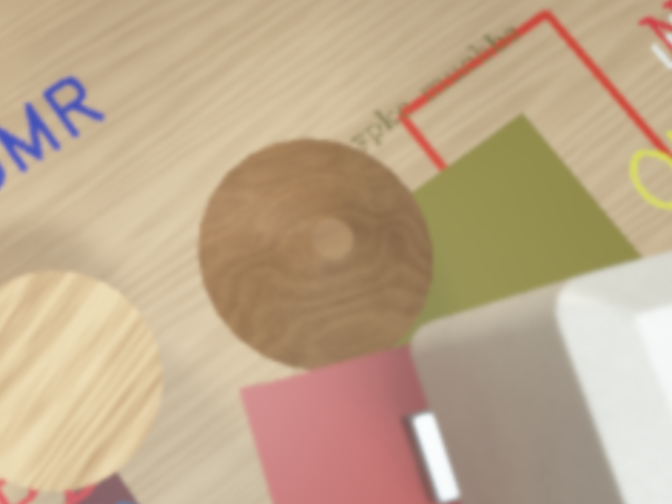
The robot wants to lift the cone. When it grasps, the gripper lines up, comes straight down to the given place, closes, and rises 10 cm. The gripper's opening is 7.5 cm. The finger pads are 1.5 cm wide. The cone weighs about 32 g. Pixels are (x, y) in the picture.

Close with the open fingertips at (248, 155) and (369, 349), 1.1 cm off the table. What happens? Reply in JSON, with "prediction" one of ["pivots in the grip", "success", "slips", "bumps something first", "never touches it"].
{"prediction": "slips"}
